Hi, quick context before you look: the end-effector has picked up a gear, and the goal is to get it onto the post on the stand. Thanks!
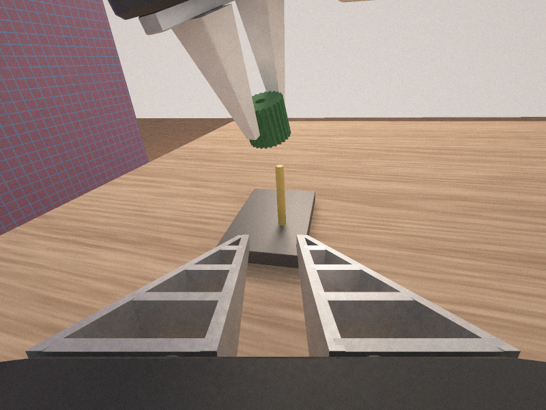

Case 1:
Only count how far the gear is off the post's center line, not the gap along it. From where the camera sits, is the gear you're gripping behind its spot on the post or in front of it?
Behind

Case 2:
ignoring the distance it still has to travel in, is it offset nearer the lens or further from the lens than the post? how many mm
further from the lens, 3.0 mm

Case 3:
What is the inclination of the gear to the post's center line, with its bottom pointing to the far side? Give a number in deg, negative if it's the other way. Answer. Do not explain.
14

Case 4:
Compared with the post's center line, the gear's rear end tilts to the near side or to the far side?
Near side

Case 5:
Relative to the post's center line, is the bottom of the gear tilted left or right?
Right

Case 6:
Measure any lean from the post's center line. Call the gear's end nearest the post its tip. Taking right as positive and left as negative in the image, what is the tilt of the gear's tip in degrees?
11°
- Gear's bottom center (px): [270, 137]
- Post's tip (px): [279, 165]
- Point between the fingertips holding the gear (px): [267, 124]
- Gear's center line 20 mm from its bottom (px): [261, 106]
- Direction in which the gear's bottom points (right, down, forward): [0.24, 0.71, 0.66]
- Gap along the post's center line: 18.2 mm
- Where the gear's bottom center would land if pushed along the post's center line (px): [272, 164]
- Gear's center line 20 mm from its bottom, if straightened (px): [268, 103]
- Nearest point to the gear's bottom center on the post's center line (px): [278, 137]
